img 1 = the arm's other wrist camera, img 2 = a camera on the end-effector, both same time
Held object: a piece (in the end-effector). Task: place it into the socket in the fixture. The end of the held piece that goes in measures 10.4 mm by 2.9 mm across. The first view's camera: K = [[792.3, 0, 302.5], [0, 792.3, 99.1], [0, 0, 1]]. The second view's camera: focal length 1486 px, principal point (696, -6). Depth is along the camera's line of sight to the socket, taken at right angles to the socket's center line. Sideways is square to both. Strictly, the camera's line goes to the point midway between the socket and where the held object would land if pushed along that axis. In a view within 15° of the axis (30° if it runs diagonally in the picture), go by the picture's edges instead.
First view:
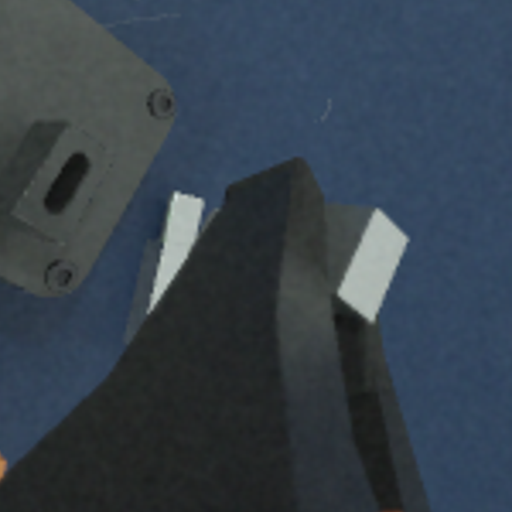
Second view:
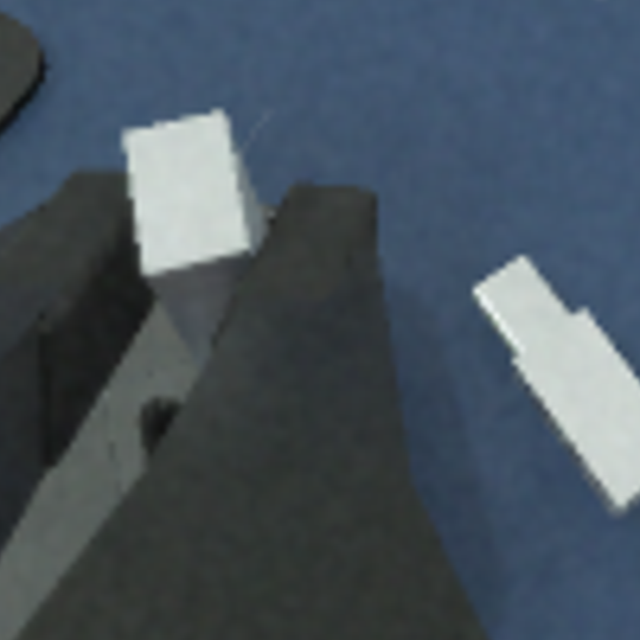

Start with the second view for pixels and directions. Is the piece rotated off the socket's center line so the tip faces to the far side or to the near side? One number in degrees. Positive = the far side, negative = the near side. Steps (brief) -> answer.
If it were straight, the piece would be seen about 20° from end-on
It's seen about 20° from end-on
Its back end leans 20 - 20 = 0°
Final answer: 0
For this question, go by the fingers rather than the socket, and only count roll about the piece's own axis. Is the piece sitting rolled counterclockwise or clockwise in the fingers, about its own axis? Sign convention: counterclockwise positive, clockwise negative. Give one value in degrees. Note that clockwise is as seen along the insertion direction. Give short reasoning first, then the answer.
Across its tip, its midline runs from (241, 344) to (268, 337)
Square in the fingers, that would run from (241, 340) to (268, 341)
So it's rolled about 19° counterclockwise
Final answer: 19
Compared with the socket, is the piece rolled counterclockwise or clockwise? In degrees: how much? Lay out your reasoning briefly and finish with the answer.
Across its tip, its midline runs from (241, 344) to (268, 337)
Matched to the socket, that would run from (241, 344) to (268, 336)
So it's rolled about 2° clockwise
Final answer: 2° clockwise
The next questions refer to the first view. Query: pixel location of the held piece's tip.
(204, 235)
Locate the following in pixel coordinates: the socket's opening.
(67, 183)
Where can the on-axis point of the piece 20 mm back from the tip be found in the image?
(282, 249)
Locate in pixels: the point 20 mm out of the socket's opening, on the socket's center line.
(122, 189)
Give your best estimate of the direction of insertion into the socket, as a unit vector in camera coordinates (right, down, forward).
[-0.67, 0.02, 0.74]
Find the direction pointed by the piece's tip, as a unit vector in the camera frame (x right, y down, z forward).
[-0.67, 0.03, 0.74]
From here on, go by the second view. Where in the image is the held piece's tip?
(254, 340)
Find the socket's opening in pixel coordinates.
(166, 448)
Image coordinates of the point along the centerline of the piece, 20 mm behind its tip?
(223, 272)
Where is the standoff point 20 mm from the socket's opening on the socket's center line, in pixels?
(129, 400)
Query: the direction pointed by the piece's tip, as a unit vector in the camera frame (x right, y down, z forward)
[-0.11, 0.52, 0.85]
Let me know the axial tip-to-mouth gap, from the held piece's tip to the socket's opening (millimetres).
27.4
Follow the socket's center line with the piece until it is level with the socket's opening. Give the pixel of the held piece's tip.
(288, 413)
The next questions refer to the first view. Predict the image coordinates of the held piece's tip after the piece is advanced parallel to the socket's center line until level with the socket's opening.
(123, 221)
